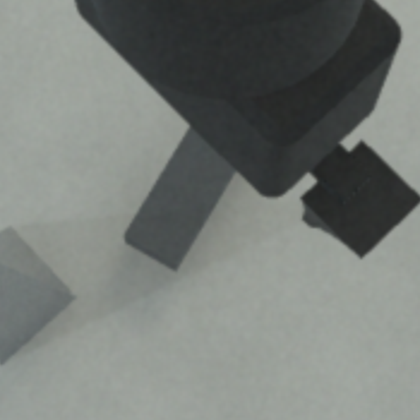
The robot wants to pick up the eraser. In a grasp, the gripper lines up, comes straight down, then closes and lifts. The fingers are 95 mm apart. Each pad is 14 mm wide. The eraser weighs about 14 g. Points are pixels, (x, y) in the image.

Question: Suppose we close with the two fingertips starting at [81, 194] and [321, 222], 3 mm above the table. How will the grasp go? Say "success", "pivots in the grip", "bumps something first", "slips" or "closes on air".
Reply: success
